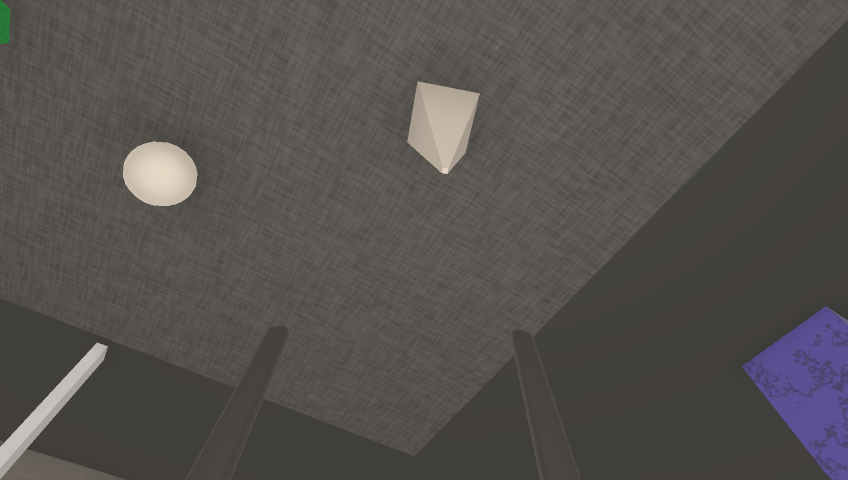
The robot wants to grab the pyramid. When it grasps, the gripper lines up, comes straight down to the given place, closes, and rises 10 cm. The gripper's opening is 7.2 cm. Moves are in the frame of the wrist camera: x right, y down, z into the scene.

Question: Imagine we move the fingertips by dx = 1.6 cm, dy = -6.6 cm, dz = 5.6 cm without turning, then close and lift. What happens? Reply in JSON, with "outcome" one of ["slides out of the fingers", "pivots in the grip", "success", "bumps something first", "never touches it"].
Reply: {"outcome": "success"}

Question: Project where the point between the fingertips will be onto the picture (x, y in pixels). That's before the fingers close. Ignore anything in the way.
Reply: (441, 160)

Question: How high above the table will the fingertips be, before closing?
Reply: 6.8 cm
